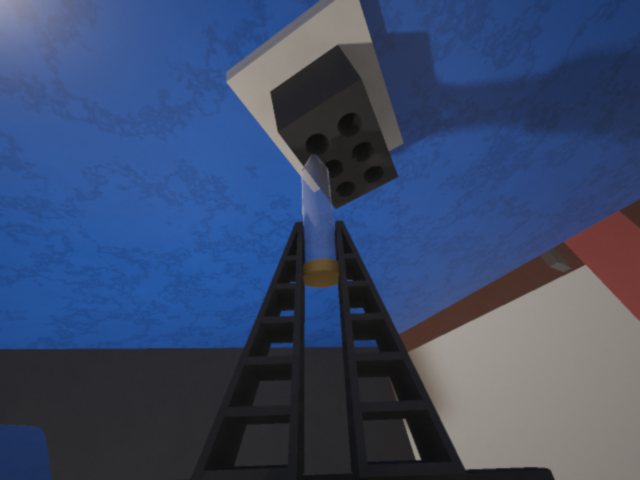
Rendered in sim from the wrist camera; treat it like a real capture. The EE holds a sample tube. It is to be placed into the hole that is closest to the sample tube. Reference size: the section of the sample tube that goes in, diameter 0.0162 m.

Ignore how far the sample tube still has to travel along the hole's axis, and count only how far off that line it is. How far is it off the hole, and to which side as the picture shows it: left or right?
4 mm to the left
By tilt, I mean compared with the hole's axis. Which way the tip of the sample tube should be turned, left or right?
It should be turned to the left.
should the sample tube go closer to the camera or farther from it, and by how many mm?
farther from the camera, 4 mm
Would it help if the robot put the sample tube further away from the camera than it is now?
Yes
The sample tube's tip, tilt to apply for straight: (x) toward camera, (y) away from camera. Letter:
y
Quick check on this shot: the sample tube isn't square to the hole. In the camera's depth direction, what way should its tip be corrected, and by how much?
Away from the camera, 3.3°
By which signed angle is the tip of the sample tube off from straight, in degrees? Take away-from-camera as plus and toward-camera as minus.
-3.3°
